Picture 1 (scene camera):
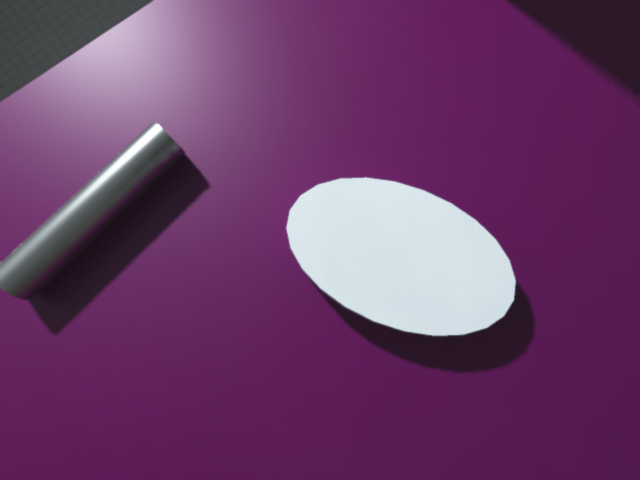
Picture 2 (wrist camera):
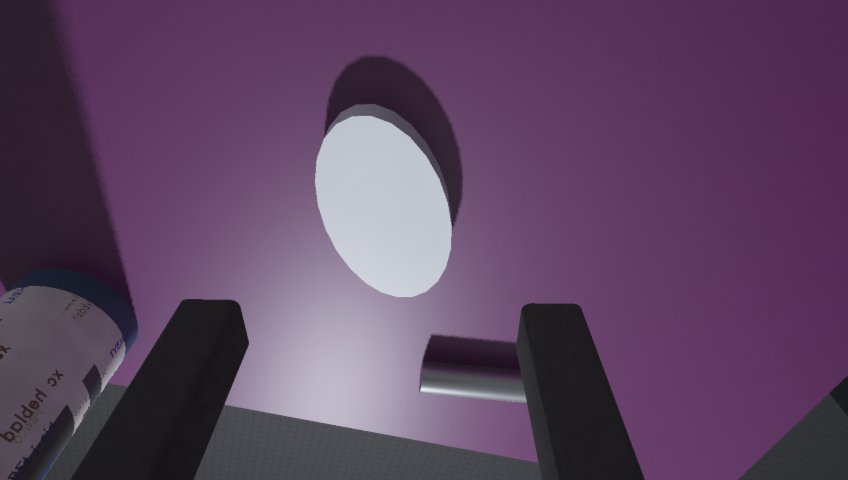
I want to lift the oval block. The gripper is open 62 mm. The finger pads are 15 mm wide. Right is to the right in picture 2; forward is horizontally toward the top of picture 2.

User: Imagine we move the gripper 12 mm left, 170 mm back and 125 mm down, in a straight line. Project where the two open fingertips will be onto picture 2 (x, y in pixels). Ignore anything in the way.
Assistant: [340, 390] and [441, 391]

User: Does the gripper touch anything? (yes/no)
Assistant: yes

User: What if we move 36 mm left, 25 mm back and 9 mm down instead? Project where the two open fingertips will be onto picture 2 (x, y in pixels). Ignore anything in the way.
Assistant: [141, 368] and [370, 371]

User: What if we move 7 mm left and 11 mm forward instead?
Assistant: [206, 280] and [492, 283]

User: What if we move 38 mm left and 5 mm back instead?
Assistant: [90, 333] and [354, 337]

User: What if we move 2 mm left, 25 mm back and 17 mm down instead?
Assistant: [273, 343] and [492, 346]
